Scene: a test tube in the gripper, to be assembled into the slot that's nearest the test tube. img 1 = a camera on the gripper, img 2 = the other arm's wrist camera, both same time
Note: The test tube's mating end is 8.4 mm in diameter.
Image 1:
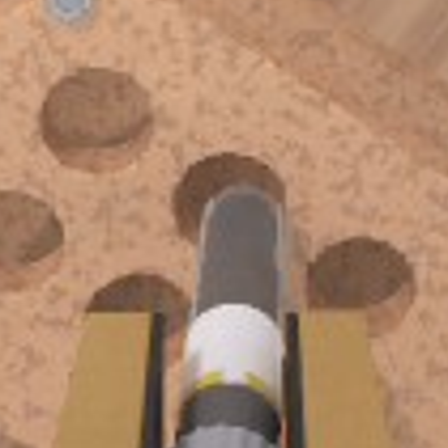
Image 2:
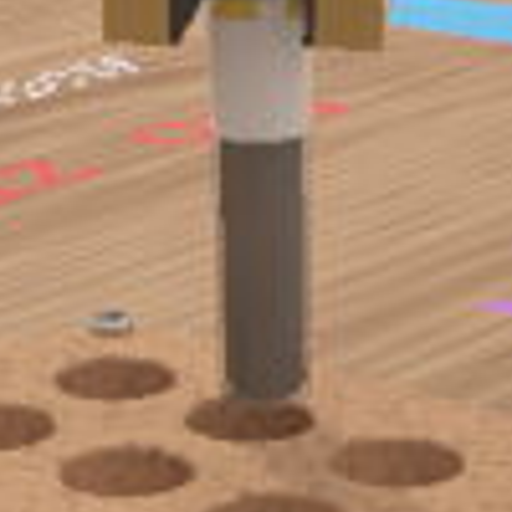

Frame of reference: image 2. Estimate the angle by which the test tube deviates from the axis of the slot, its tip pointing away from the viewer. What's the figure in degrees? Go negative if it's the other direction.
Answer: -1
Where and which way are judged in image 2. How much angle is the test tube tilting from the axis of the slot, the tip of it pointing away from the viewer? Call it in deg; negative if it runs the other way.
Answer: -1
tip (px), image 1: [243, 219]
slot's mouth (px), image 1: [229, 208]
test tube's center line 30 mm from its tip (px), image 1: [231, 384]
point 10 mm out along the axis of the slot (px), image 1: [227, 257]
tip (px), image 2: [266, 395]
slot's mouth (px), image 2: [249, 417]
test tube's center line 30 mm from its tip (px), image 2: [259, 63]
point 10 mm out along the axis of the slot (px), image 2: [249, 311]
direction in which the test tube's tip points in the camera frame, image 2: [0.04, 0.94, 0.35]
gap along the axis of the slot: 0.0021 m
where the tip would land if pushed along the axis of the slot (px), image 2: [266, 418]
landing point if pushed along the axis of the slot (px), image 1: [244, 209]
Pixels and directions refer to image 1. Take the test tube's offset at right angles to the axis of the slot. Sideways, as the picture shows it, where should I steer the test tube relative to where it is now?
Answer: Further left
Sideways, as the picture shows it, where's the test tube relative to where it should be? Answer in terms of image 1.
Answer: Too far right
